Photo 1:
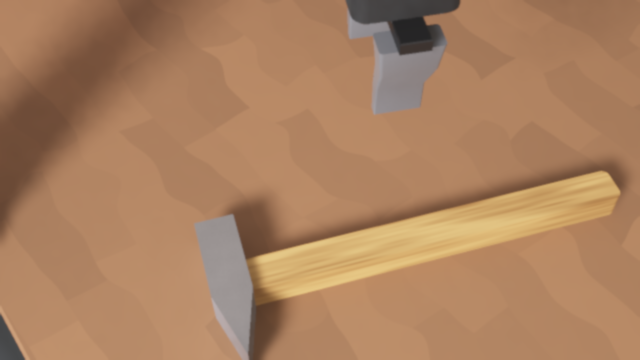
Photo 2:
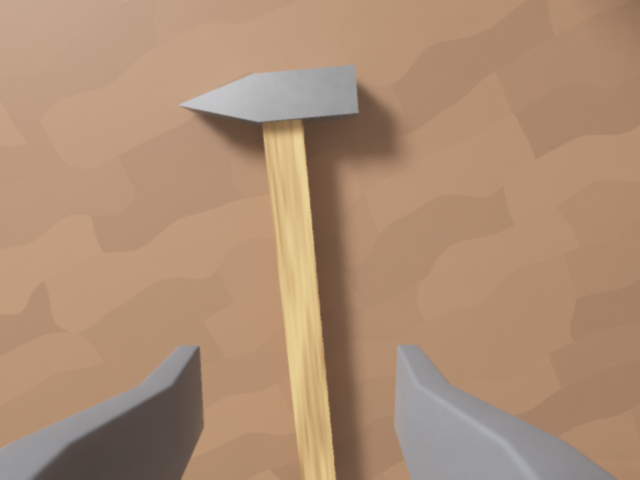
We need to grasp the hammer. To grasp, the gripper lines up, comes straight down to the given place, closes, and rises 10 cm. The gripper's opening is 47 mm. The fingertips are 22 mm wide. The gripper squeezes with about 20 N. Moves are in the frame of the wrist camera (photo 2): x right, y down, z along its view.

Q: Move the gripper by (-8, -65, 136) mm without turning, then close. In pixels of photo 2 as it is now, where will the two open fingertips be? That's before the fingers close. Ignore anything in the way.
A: (257, 190) and (337, 191)

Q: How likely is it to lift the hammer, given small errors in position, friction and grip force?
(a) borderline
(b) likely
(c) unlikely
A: b
